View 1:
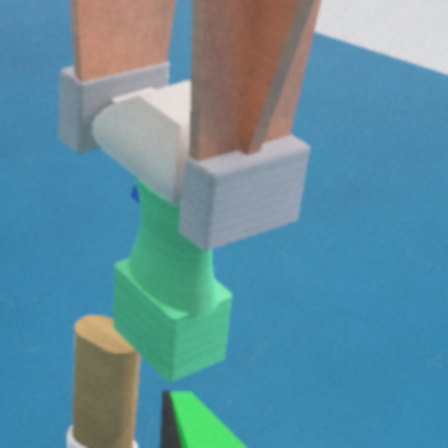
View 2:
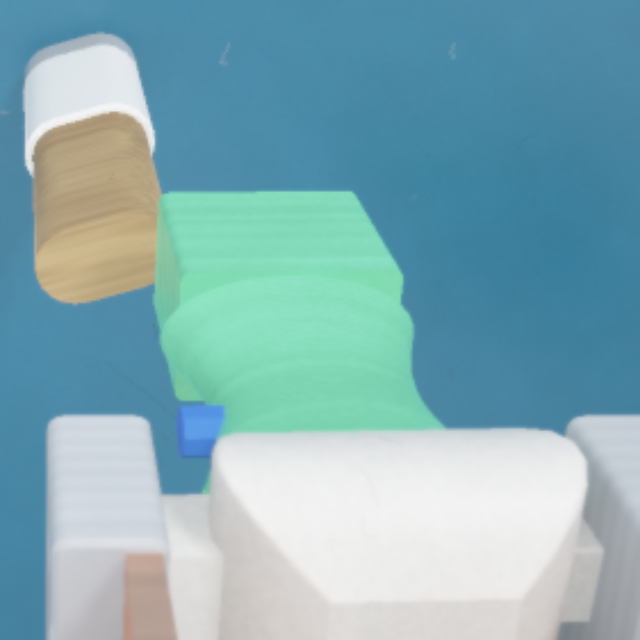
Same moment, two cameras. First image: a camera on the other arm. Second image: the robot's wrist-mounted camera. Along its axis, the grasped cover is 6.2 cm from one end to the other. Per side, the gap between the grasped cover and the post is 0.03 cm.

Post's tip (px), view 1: [107, 333]
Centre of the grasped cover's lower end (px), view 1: [167, 342]
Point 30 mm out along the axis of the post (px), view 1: [113, 229]
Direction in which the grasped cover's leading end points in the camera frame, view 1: [0.01, 0.77, 0.63]
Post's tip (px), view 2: [104, 259]
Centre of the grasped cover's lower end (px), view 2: [253, 250]
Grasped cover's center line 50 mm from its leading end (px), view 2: [372, 550]
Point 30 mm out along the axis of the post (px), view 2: [122, 394]
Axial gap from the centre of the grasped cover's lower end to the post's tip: 7.0 mm
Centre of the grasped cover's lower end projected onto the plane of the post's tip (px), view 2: [243, 224]
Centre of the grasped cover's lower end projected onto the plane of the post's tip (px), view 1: [165, 366]
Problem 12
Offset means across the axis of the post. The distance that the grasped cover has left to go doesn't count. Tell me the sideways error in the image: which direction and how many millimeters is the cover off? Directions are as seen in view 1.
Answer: Right, 14.4 mm
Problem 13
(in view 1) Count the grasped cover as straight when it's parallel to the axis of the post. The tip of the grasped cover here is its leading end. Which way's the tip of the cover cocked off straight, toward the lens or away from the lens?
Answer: Away
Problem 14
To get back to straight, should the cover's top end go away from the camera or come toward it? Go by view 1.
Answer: Away
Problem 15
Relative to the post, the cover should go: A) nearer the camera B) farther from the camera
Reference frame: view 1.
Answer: B
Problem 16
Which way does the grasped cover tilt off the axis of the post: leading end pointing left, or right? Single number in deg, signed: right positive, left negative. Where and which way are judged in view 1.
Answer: +1
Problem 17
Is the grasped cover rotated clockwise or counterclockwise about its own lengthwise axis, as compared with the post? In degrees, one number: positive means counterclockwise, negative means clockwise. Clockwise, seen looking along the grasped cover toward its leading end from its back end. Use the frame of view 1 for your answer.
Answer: -17
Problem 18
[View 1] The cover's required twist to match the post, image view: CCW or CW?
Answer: CCW
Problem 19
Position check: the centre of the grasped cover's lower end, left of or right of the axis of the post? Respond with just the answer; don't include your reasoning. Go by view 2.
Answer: Right
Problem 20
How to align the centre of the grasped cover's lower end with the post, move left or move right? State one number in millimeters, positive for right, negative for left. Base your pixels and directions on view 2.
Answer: -18.2
